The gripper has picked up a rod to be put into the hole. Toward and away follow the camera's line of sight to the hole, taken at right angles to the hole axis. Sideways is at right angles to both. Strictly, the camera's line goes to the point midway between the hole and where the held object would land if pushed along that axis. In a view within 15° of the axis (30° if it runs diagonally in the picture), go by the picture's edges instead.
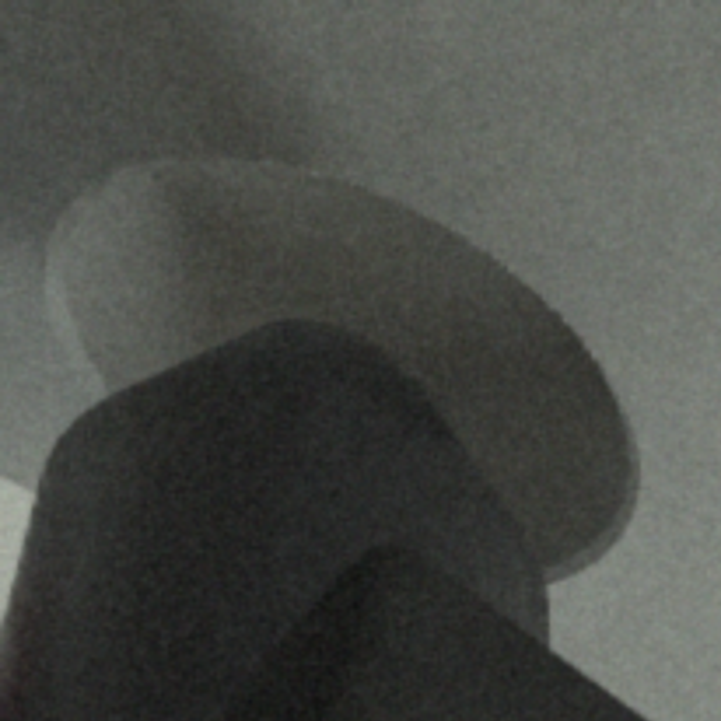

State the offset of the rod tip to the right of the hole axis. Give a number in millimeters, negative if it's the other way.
-0.8

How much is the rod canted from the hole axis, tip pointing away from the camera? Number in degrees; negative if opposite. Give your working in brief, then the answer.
Tip at [331, 411]
10 mm back along its center line: [305, 595]
If it were straight, that would be at [272, 630]
The difference has a component of 37.9 px nearer to the camera
At about 16.72 px/mm, that's 37.9 / 16.72 = 2.3 mm
Its back end leans asin(2.3 / 10) = 13° that way, so its tip points further from the camera
Final answer: 13

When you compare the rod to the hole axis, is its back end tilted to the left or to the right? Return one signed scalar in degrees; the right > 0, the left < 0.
4

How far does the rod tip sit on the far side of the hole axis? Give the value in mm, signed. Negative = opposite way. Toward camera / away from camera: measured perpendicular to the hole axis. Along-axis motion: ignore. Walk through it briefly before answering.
Tip at [331, 411], hole at [360, 406]
Gap along the axis ≈ 1.9 mm
Pushed straight in, it lands at [341, 373]
Its miss has a component of 22.2 px nearer to the camera
Scale that way ≈ 18.02 px/mm
Offset = 22.2 / 18.02 = 1.2 mm
Final answer: -1.2

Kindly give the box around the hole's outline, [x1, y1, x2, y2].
[60, 169, 627, 586]

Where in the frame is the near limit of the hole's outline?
[411, 220]

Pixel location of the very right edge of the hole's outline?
[617, 518]

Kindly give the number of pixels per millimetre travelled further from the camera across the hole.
17.7

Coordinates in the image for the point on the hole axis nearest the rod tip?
[350, 443]
